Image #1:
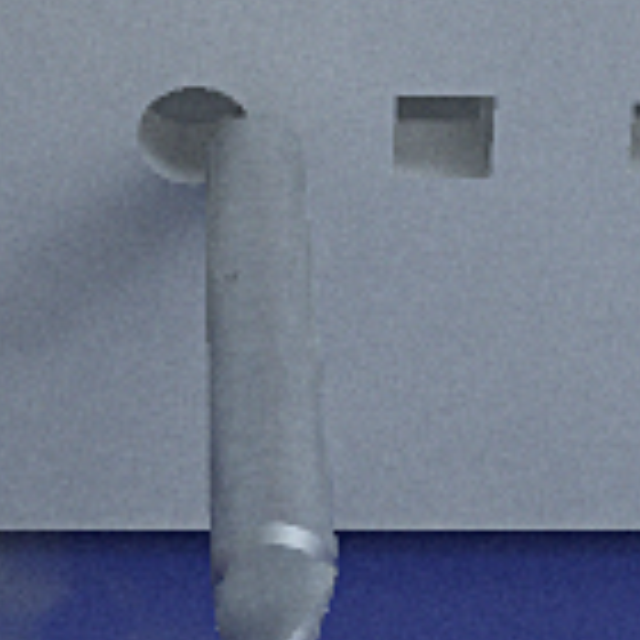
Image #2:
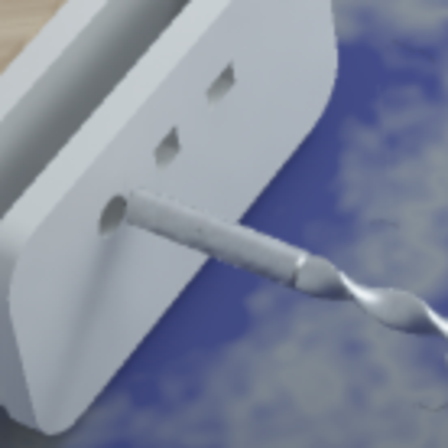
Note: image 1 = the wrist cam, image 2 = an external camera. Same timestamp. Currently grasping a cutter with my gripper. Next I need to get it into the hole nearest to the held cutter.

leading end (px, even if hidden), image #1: (254, 151)
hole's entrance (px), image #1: (194, 136)
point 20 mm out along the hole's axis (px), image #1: (196, 374)
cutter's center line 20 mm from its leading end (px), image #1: (265, 394)
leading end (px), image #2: (132, 203)
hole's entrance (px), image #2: (112, 216)
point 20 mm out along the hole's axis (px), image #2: (218, 259)
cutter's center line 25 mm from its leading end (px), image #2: (266, 256)
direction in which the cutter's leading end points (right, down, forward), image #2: [-0.90, -0.31, 0.30]
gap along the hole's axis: 1.4 mm
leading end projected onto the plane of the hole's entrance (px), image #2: (125, 200)
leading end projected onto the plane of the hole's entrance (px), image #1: (253, 137)

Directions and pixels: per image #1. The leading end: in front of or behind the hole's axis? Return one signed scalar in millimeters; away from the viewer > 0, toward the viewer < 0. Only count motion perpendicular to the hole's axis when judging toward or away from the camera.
0.2

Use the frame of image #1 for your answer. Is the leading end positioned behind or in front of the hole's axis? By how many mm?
0.2 mm behind

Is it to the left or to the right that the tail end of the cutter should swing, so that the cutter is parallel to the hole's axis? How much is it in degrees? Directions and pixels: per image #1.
0°
